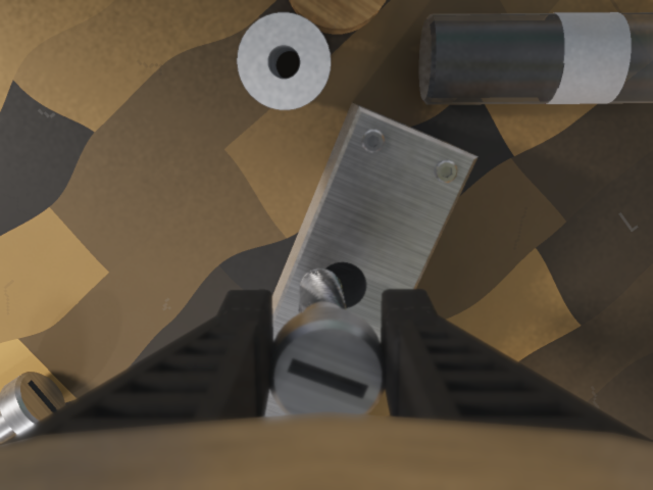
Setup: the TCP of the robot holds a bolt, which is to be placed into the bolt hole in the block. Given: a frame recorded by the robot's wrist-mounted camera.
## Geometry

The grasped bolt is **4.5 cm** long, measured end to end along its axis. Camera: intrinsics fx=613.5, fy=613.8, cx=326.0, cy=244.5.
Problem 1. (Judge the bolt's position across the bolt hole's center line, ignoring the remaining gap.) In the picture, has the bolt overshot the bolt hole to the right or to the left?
It has overshot to the left.
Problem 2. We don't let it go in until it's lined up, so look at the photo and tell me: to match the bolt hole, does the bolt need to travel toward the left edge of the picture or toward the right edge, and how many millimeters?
Toward the right edge, 5.0 mm
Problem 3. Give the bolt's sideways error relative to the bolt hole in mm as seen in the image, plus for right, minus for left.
-5.0 mm
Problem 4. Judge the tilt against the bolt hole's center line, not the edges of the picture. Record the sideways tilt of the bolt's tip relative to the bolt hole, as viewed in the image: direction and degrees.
Left, 2°
